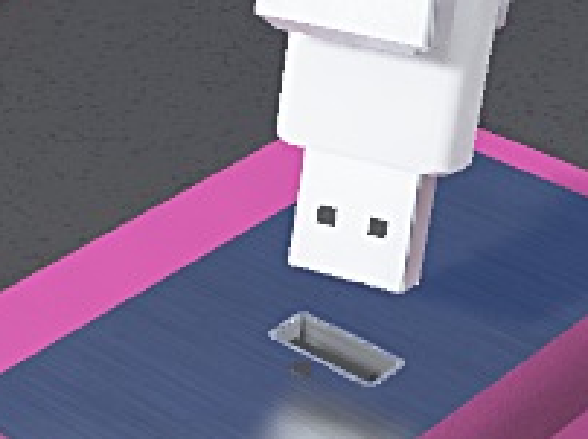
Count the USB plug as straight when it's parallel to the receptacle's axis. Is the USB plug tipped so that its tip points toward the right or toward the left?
Its tip points toward the left.
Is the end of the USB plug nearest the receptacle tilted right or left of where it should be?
left
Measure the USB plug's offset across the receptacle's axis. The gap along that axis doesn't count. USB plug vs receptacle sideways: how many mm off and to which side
1.2 mm, right
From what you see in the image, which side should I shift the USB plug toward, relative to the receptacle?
The left
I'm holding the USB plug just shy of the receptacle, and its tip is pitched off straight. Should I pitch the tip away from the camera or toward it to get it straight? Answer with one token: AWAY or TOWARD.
AWAY
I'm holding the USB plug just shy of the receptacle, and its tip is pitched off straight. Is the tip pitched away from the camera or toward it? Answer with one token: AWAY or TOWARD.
TOWARD
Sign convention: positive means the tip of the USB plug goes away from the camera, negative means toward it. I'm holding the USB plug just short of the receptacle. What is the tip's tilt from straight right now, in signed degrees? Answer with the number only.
-16
